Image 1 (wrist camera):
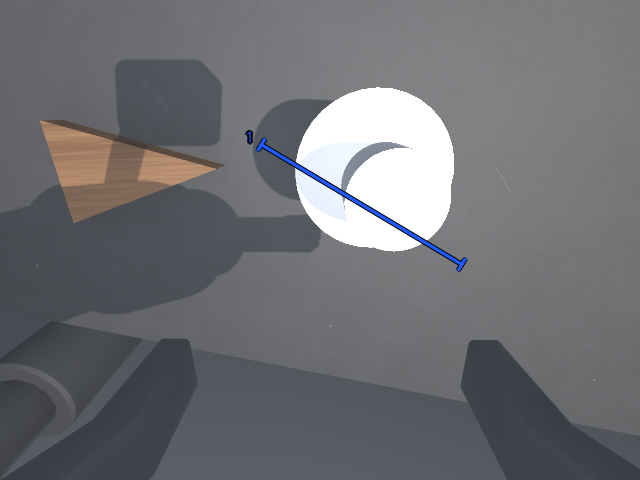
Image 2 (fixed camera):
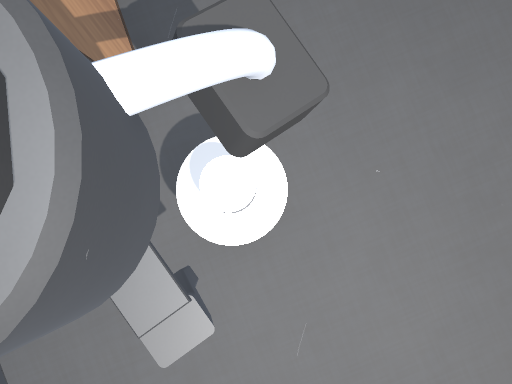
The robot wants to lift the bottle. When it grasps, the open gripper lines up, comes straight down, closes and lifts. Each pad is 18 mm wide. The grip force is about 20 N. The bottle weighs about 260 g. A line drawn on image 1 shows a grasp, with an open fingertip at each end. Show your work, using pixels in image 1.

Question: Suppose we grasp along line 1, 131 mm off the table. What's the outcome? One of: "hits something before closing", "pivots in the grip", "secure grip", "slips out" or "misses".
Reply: Open fingertips: [261, 144] and [461, 264]
Way in: clear.
The fingers overlap it by 19 mm from their tips.
Width at the pads: 27 mm
Once gripped, the pads press on it about 5° from head-on.
Weight: about 260 g
Center of mass: [362, 160], 8 mm horizontally from the middle of where it's gripped
The pads can hold that.
Answer: secure grip
